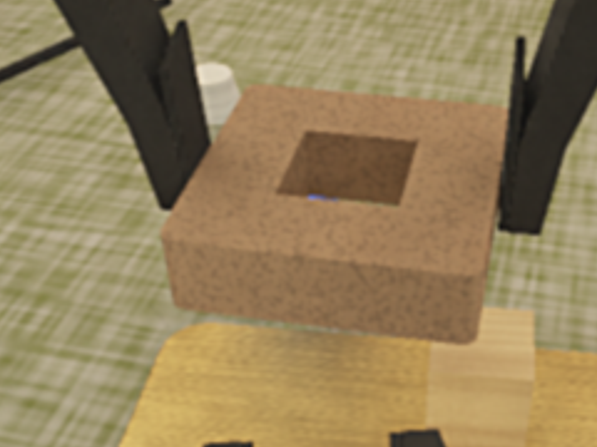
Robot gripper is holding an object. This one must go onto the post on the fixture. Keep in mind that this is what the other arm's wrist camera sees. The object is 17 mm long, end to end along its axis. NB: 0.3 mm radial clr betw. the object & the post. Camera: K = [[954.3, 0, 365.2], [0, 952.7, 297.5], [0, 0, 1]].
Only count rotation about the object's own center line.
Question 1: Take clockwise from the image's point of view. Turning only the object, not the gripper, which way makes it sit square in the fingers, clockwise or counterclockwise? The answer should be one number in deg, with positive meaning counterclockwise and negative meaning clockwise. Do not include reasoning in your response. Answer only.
+4
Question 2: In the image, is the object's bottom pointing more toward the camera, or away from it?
Away
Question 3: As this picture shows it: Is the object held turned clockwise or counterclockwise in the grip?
Clockwise
